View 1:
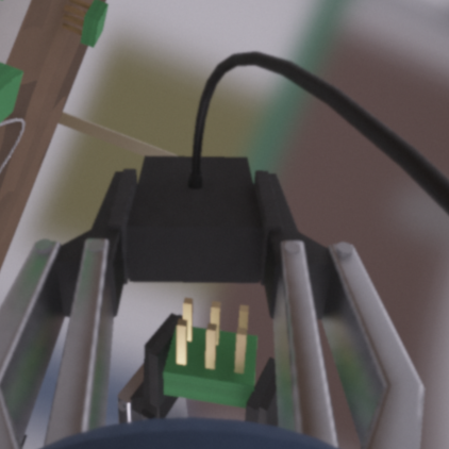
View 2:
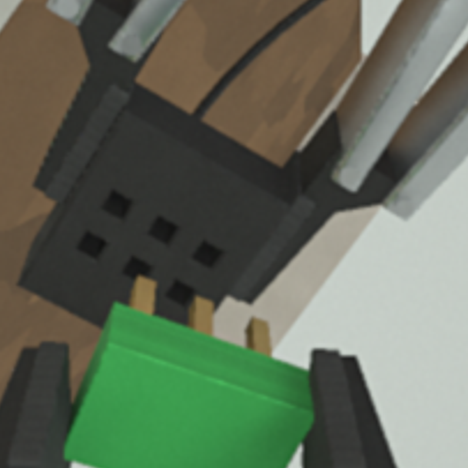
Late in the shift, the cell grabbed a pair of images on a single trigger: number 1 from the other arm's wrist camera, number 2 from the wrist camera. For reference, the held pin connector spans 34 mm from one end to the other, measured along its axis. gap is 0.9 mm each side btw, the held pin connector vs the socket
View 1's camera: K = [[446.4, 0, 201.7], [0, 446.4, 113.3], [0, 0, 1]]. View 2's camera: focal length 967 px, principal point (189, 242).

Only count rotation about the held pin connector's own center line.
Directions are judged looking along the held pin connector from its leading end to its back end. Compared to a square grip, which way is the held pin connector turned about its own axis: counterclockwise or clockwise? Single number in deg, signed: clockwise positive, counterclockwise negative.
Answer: -20.6
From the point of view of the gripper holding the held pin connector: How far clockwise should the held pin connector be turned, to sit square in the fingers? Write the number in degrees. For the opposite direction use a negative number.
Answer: -20.6
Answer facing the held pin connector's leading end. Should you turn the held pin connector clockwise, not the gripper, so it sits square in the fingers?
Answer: Yes
